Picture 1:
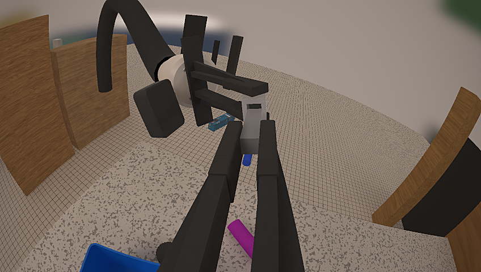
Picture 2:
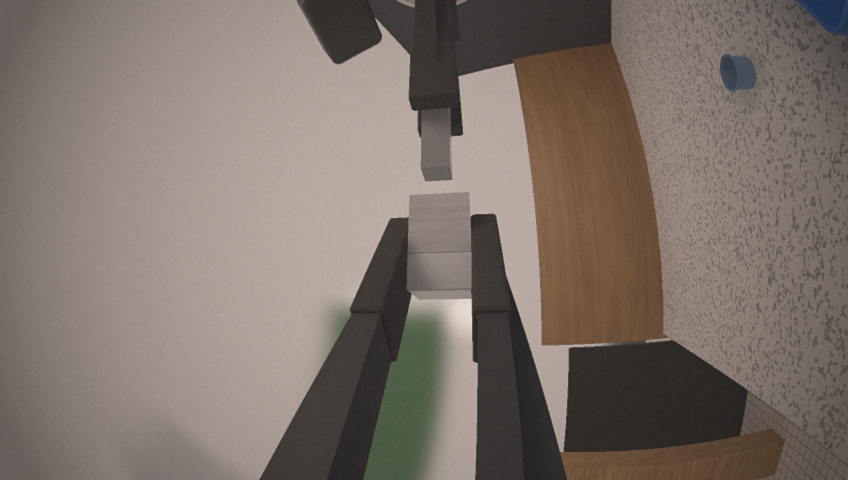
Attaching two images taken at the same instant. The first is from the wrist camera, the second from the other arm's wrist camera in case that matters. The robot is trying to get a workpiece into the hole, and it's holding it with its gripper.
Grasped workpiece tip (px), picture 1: (255, 115)
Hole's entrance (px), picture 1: (254, 110)
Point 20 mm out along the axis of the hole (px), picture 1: (252, 125)
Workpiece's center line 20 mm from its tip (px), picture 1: (252, 132)
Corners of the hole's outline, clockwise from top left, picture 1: (246, 104), (261, 103), (261, 116), (247, 117)
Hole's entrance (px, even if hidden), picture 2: (442, 205)
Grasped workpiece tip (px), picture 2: (437, 174)
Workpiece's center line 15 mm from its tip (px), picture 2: (436, 131)
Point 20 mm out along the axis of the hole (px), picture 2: (441, 143)
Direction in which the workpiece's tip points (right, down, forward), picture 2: [-0.01, 0.95, -0.30]
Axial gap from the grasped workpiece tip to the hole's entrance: 0.0105 m
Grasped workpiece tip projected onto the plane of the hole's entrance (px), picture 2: (437, 207)
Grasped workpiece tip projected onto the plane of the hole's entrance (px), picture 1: (256, 108)

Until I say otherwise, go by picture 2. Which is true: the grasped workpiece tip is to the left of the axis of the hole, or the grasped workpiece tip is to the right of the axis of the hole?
Left

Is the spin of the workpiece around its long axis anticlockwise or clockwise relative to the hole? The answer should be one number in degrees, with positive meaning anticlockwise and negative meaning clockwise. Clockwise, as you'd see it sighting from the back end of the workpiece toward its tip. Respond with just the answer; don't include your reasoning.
0

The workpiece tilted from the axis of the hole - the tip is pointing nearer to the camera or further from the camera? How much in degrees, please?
Further, 1 deg

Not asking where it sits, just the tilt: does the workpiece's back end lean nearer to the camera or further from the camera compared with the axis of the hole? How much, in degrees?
Nearer, 1 deg

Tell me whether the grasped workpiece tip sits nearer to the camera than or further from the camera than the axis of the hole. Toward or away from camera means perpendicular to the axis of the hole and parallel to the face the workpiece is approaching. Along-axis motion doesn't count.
Further

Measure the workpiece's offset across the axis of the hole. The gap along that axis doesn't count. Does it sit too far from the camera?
Yes.

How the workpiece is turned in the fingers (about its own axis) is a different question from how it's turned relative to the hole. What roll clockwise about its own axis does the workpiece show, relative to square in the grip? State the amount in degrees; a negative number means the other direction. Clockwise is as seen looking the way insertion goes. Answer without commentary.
0
